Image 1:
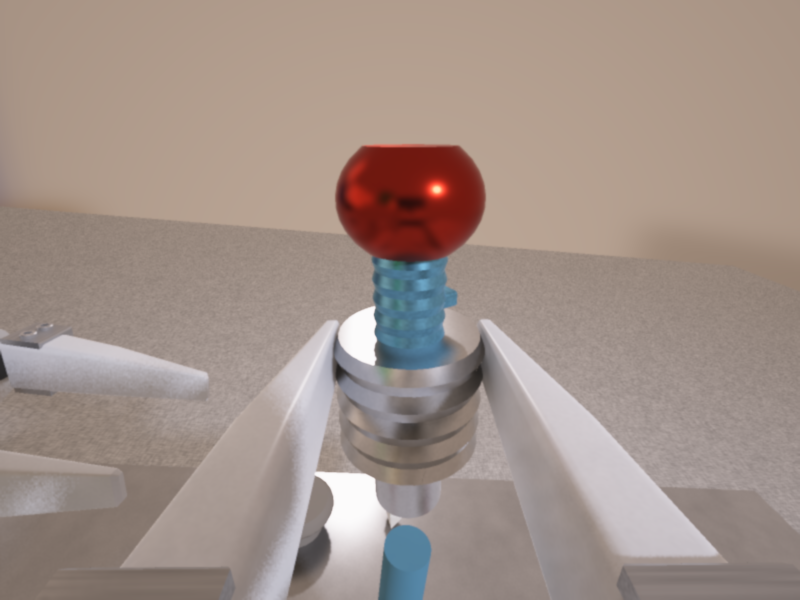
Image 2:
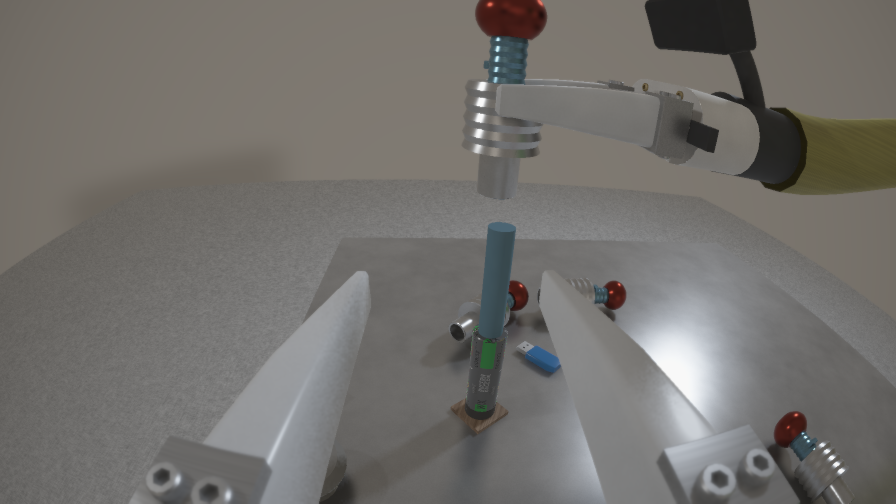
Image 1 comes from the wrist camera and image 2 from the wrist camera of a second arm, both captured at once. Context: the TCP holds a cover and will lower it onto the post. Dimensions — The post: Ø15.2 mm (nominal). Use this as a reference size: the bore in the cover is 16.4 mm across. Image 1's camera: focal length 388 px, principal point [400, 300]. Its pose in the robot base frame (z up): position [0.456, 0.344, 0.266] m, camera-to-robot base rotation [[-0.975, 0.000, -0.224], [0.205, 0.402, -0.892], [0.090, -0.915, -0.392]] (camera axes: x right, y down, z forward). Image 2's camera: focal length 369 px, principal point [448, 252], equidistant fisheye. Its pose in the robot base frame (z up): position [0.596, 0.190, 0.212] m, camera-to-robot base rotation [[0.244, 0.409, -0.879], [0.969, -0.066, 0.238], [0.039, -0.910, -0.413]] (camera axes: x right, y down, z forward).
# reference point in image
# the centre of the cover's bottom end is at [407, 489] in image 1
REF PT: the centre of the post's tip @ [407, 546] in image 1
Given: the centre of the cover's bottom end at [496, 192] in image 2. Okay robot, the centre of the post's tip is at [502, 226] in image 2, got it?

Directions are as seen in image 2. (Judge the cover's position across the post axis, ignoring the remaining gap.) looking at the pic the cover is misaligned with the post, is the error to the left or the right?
to the left

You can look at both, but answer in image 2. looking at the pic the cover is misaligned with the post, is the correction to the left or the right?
to the right

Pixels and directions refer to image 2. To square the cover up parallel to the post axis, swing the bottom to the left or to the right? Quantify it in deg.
Right, 1°

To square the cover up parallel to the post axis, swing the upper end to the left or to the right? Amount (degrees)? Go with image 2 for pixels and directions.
Left, 1°

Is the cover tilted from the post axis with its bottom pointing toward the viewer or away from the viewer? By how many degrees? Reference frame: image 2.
Away, 5°

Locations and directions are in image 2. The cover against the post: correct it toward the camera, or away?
away

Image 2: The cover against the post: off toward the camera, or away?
toward the camera
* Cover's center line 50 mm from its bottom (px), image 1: [408, 349]
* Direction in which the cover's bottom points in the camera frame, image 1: [0.00, 0.92, 0.39]
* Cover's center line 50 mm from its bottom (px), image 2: [505, 94]
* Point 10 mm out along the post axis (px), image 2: [503, 209]
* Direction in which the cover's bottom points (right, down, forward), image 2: [-0.04, 0.87, 0.49]
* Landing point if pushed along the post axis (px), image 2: [493, 227]
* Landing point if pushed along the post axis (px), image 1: [402, 531]

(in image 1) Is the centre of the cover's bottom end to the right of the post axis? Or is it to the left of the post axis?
Left

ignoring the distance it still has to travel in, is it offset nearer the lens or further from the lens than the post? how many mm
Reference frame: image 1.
further from the lens, 4.7 mm
